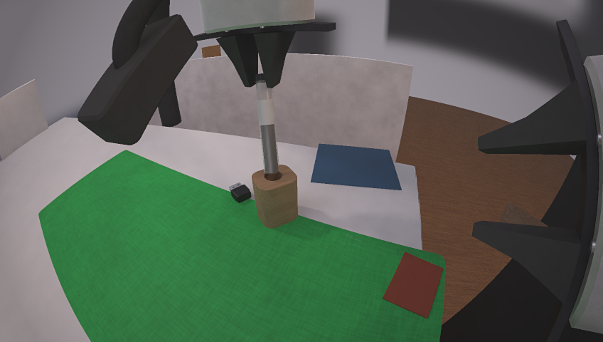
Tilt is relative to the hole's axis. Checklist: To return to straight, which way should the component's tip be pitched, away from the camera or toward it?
The tip should be pitched 20° away from the camera.
